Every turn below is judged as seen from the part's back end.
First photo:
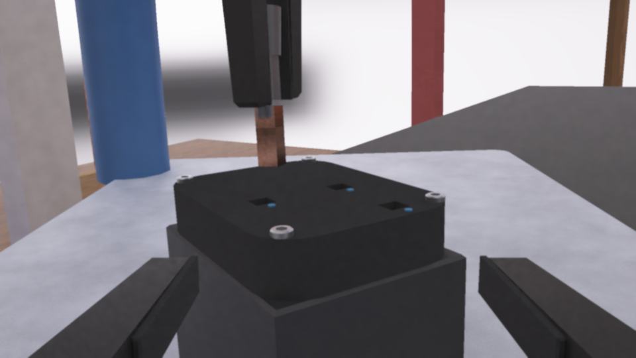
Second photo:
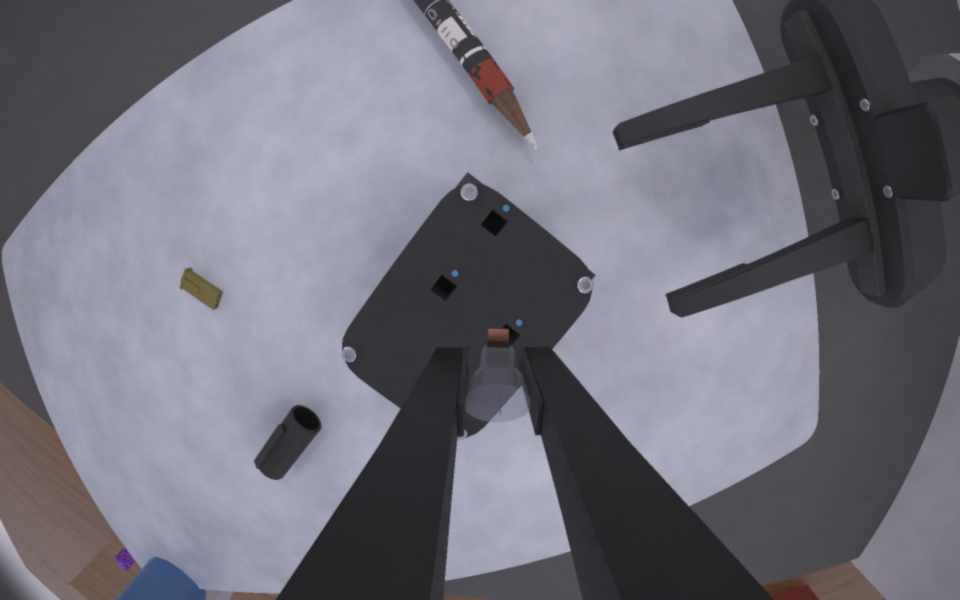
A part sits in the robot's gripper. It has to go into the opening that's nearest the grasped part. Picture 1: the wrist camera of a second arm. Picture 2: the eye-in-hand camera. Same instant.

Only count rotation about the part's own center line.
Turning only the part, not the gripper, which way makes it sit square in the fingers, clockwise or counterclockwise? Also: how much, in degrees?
0°
